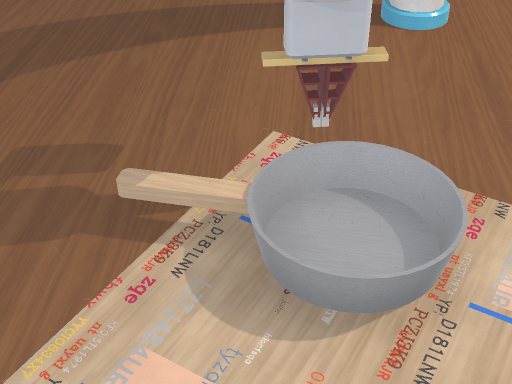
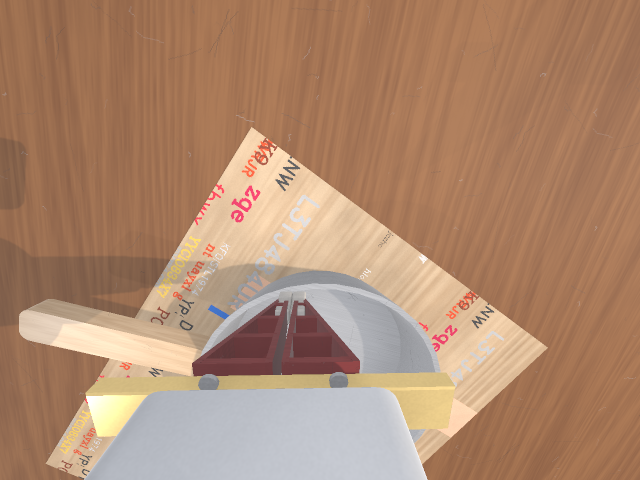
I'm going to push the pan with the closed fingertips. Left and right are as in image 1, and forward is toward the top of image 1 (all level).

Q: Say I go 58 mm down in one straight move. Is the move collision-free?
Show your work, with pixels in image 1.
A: Path of the gripper's tip: (320, 124) to (317, 180)
Height above the table: 62 mm to 4 mm
After 18 mm, a finger hits the pan at (320, 144).
Answer: No.
